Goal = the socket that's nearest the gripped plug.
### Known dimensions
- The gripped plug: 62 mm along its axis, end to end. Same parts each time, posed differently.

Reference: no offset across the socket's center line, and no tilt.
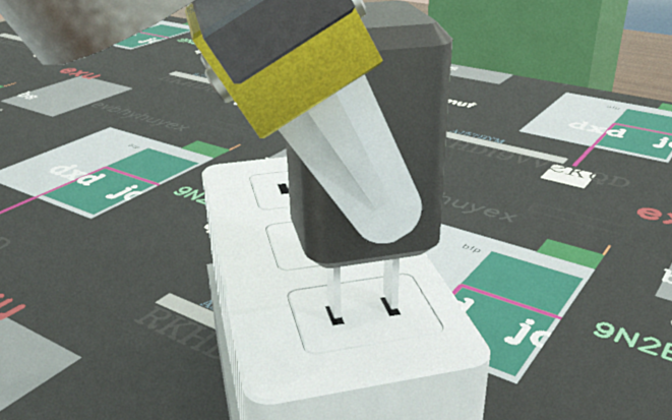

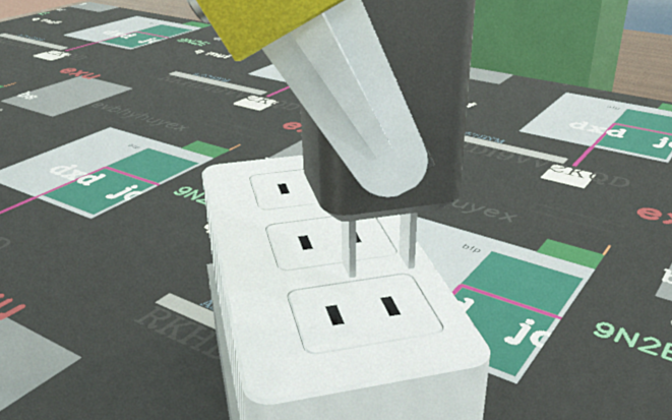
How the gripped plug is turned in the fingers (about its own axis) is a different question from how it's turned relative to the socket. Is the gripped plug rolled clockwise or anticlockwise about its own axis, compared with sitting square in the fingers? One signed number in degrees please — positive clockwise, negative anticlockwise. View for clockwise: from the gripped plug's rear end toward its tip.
-11
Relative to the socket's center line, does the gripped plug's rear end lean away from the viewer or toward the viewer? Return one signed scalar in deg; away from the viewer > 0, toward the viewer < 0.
0
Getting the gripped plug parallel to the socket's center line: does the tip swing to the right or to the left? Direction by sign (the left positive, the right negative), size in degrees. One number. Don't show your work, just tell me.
0
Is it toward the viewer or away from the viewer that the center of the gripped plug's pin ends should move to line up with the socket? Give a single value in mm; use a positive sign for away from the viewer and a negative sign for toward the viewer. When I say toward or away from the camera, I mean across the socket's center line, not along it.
0.3
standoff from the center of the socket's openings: 11.6 mm
